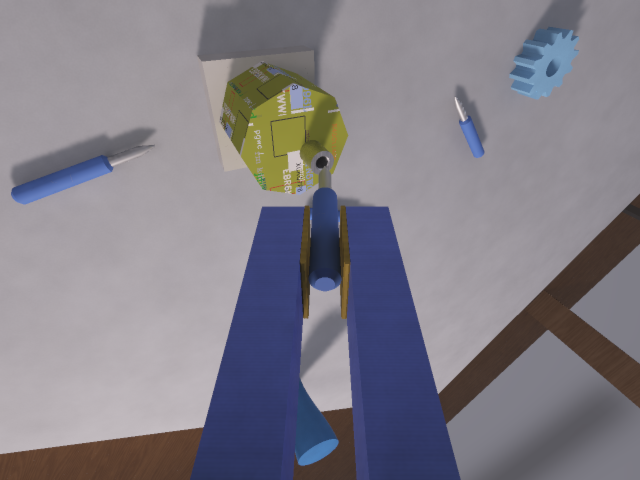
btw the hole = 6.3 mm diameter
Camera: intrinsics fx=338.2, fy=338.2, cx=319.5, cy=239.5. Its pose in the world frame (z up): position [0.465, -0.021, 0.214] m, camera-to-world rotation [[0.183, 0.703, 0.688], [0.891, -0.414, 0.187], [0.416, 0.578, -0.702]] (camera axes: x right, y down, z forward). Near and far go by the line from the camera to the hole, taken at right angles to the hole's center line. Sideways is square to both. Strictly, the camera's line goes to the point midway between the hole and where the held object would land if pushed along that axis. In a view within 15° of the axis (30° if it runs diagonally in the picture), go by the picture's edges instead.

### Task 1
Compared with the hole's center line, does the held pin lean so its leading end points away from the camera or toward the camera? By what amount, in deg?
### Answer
17° away

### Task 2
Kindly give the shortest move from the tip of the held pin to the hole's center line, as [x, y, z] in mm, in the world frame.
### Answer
[-0.6, 0.2, 0.0]

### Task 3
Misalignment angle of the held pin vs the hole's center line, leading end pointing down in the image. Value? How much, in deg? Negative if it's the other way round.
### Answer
-19

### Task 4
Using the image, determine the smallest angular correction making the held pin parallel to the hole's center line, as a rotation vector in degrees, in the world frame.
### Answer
[-25, 6, 0]

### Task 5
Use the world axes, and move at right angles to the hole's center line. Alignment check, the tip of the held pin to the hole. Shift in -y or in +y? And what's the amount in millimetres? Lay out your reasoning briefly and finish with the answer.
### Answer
Move down in the image ≈ -0.4 mm, along [0.48, -0.88, 0.00]
Move away from the camera ≈ -0.4 mm, along [0.88, 0.48, 0.00]
y: -0.4 × -0.88 + -0.4 × 0.48 = 0.2 mm
Answer: 0.2 mm +y

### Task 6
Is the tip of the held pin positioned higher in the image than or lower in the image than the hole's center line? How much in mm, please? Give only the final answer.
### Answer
0.4 mm lower

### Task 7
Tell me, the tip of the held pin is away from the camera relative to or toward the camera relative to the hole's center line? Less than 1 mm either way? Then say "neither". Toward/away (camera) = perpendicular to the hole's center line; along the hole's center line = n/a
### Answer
neither

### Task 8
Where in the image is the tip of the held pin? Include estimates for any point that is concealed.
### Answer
(325, 166)

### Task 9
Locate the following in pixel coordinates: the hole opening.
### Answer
(322, 163)

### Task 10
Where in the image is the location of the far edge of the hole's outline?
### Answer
(326, 166)

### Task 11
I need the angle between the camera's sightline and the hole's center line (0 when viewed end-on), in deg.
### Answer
36

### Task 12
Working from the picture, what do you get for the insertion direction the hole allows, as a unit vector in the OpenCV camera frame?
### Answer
[-0.42, -0.58, 0.70]

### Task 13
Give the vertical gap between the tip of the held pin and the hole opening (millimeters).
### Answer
3.0

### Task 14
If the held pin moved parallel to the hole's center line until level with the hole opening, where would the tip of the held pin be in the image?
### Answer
(322, 164)
